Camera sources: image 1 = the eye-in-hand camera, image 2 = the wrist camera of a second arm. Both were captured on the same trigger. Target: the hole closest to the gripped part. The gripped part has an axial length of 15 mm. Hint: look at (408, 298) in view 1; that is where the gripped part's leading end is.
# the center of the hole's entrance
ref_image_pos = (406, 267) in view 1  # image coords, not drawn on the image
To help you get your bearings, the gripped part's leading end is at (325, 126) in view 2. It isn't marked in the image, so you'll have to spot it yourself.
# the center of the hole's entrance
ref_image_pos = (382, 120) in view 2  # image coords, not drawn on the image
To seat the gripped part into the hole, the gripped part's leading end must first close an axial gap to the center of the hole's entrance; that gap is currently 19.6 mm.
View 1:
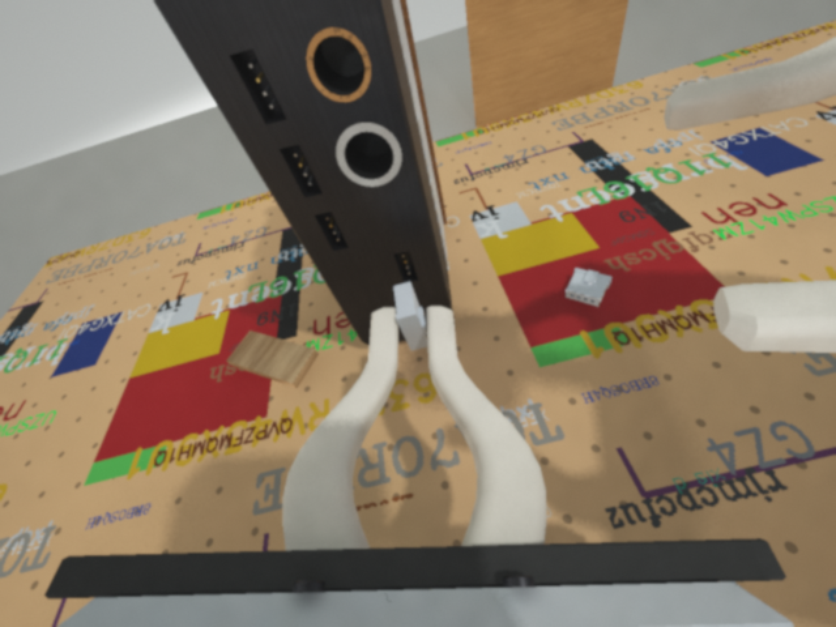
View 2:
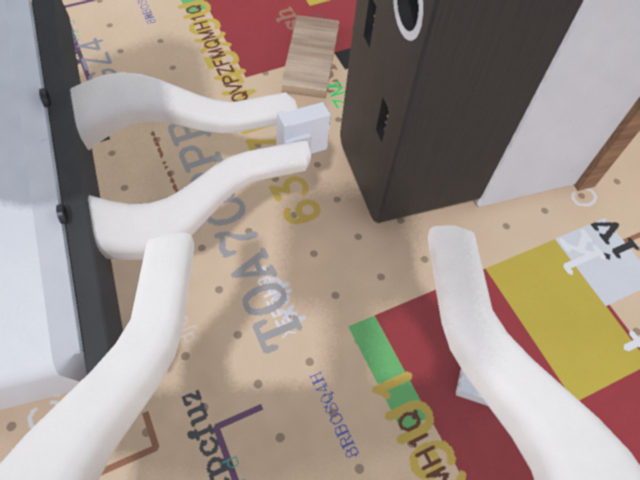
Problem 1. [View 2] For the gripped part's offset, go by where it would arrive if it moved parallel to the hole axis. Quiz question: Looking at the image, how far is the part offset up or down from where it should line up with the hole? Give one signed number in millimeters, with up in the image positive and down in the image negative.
+2 mm
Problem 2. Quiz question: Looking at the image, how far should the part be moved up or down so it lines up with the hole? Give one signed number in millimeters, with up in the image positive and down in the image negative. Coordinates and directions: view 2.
-2 mm
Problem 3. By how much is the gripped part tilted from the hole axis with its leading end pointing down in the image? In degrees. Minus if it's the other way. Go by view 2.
-4
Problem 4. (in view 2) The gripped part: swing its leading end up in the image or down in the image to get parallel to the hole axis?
down
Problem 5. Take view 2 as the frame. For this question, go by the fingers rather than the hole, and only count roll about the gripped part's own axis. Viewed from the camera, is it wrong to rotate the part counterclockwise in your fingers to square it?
Yes
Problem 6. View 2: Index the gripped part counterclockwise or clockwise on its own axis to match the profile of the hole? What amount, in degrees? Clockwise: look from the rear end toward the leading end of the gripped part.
clockwise, 2°
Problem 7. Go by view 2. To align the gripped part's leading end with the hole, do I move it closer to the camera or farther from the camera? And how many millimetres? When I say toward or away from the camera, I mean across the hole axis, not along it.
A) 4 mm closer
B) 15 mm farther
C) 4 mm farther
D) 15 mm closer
C
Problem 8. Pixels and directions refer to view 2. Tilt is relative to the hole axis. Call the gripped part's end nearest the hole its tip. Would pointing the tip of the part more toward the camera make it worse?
No
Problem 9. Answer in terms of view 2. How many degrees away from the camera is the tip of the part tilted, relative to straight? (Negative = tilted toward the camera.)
5°
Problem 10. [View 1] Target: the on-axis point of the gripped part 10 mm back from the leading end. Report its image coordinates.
(411, 321)
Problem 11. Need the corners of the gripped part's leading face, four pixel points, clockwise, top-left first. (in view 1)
(393, 285), (410, 280), (421, 310), (406, 315)
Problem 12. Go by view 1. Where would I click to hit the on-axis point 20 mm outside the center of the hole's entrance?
(407, 308)
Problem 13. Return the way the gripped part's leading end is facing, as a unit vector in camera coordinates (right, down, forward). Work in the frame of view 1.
[-0.13, -0.74, 0.66]
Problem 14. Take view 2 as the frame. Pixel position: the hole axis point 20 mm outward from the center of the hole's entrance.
(322, 132)
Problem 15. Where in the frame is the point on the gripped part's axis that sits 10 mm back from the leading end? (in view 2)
(295, 134)
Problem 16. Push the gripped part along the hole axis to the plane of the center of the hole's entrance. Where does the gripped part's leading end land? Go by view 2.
(385, 114)
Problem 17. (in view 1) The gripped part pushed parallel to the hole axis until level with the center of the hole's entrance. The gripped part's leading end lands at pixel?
(407, 258)
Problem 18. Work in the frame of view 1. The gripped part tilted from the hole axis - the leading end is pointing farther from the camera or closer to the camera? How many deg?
farther, 3°
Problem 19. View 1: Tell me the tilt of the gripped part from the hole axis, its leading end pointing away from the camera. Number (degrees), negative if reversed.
+3
